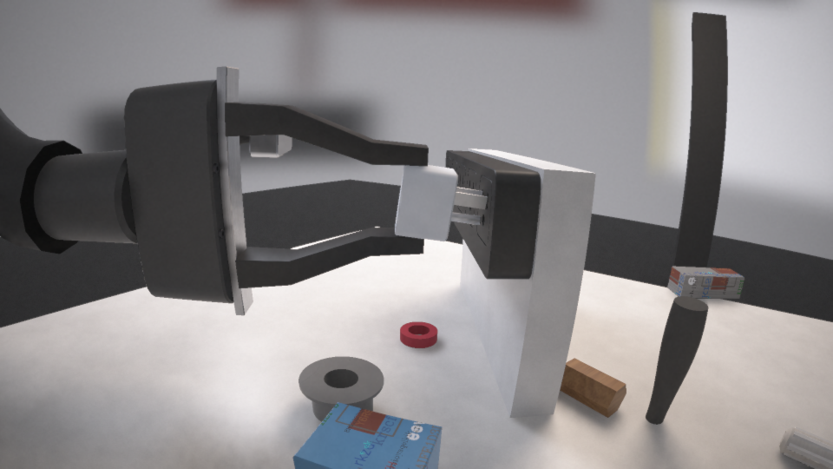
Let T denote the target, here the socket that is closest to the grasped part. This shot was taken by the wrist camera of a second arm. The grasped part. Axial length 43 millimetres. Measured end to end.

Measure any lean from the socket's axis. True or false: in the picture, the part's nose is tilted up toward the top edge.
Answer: False
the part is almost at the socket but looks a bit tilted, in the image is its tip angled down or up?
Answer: its tip is angled down.
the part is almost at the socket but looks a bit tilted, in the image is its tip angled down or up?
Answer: its tip is angled down.
